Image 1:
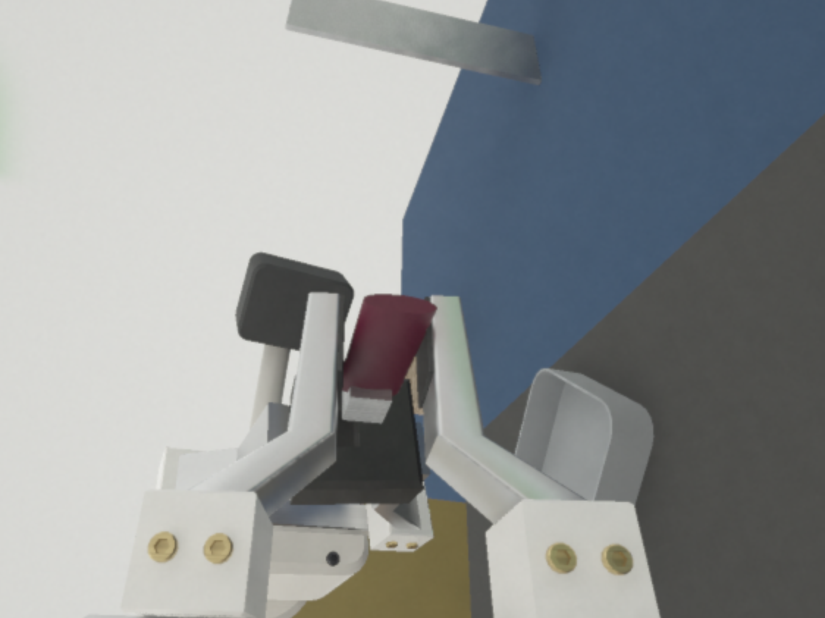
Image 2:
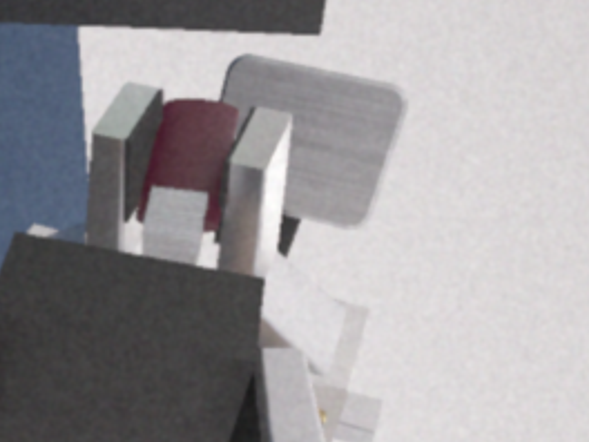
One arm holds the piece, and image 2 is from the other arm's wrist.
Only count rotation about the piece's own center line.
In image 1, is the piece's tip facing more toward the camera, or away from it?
Away
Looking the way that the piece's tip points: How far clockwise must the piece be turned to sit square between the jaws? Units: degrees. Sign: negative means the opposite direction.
1
